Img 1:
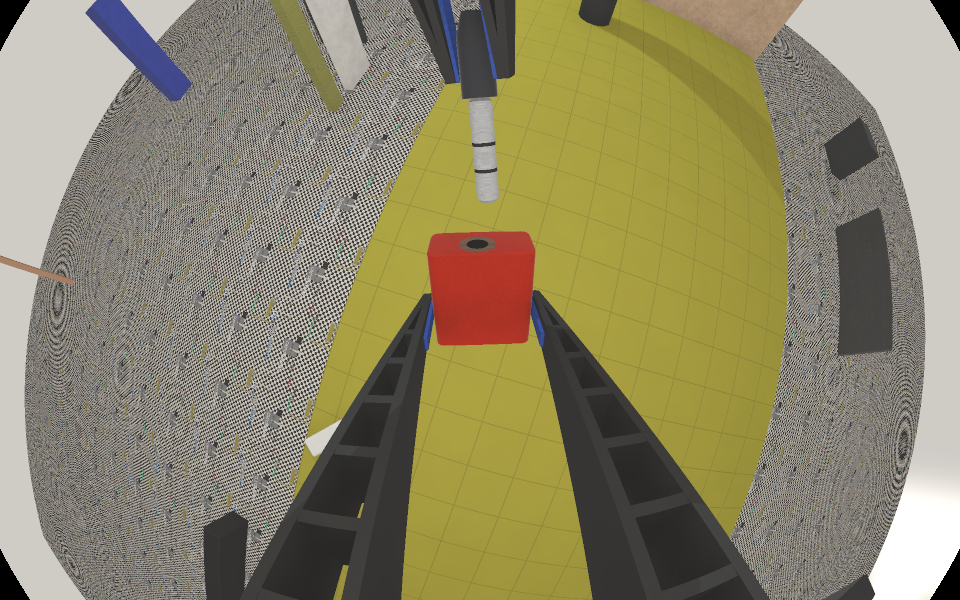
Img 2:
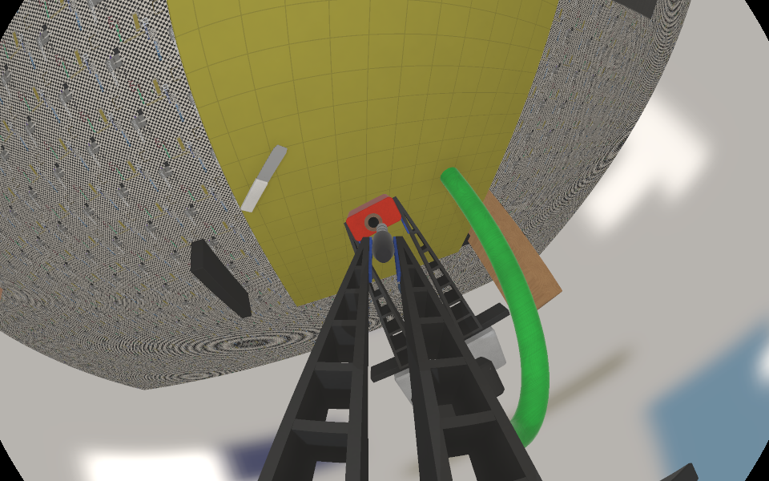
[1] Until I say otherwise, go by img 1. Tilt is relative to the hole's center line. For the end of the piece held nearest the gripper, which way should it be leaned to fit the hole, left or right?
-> right

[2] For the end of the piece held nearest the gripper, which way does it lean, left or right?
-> left

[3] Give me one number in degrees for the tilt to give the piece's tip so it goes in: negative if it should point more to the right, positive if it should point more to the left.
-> +4°

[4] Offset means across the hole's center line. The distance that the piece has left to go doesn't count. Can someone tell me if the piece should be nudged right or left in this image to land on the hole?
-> It should be nudged left.

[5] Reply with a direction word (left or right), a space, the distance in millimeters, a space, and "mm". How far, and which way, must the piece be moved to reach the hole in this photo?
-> left 3.5 mm

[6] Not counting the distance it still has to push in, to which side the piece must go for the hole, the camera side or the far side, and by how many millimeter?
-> To the far side, 2.8 mm.
